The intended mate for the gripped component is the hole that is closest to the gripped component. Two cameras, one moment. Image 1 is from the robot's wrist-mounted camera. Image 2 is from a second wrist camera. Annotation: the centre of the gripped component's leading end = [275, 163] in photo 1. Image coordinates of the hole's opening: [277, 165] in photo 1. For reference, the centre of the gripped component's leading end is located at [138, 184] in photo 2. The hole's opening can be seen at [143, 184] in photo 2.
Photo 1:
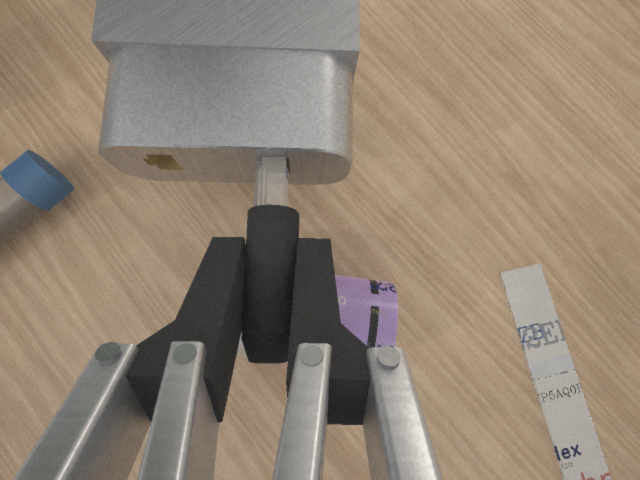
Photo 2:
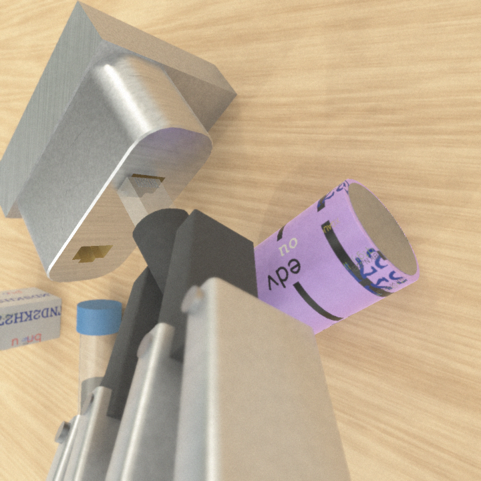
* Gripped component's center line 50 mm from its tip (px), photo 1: [269, 335]
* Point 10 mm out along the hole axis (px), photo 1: [276, 197]
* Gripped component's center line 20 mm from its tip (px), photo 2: [168, 238]
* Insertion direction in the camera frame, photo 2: [-0.51, -0.79, 0.35]
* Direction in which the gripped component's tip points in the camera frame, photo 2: [-0.50, -0.79, 0.36]
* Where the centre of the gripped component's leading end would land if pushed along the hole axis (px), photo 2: [137, 184]
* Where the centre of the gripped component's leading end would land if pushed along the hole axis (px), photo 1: [275, 163]
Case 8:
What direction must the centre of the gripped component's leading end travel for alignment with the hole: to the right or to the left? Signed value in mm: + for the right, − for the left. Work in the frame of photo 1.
0.6
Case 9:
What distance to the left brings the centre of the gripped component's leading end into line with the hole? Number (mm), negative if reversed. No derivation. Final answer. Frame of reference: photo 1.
-0.6
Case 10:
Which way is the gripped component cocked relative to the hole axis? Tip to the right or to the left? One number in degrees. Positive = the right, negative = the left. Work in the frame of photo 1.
0.0
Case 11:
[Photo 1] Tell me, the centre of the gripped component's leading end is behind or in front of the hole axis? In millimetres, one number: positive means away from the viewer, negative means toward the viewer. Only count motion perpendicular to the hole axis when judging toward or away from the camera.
-1.9
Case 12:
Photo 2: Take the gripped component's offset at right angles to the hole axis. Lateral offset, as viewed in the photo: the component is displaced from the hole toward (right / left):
Left
